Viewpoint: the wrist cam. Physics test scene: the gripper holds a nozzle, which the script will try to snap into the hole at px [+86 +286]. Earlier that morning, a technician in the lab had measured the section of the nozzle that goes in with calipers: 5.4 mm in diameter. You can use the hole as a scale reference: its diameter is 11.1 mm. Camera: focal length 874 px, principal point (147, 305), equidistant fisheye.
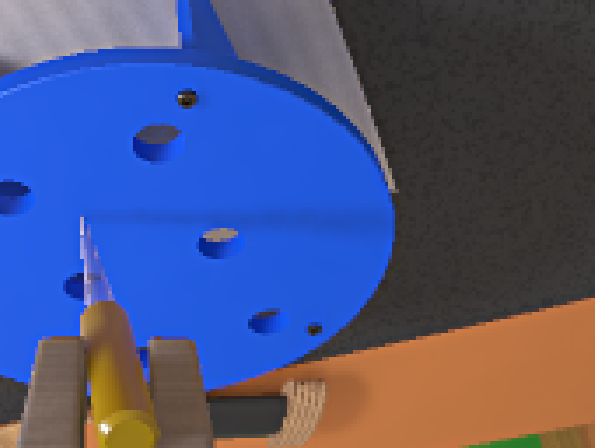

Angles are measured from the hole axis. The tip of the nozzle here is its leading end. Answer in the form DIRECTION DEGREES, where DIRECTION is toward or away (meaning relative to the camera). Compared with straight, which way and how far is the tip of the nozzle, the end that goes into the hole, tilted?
away 29
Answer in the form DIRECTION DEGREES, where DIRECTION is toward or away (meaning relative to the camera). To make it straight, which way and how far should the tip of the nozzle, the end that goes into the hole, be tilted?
toward 29
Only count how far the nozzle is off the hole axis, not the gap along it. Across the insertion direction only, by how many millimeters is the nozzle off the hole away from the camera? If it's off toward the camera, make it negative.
-25.9 mm
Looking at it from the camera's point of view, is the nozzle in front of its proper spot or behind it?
front
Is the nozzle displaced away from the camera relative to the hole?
No
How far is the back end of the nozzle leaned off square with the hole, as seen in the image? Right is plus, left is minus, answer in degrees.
4°
